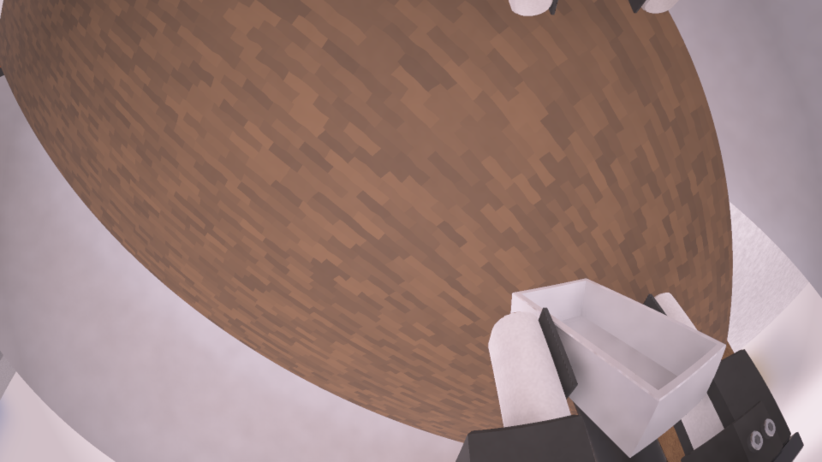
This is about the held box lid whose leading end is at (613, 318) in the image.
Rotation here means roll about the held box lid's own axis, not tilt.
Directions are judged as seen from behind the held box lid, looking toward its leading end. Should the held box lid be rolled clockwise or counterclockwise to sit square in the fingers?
Counterclockwise
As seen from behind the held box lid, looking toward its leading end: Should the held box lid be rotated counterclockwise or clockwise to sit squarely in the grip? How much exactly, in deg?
Counterclockwise, 11°
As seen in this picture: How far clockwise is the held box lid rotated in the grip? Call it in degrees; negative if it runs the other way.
-11
